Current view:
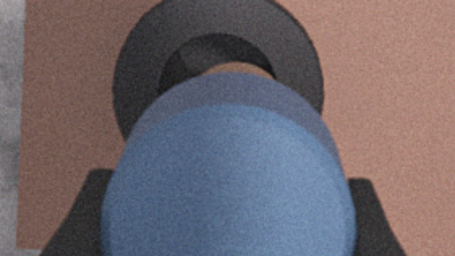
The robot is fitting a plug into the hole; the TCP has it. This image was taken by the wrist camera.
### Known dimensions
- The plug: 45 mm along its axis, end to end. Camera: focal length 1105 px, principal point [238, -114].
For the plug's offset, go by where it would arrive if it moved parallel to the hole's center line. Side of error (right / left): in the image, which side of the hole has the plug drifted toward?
Right
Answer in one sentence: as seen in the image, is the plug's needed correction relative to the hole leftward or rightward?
Its needed correction is leftward.
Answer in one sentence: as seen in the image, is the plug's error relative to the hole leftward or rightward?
Its error is rightward.
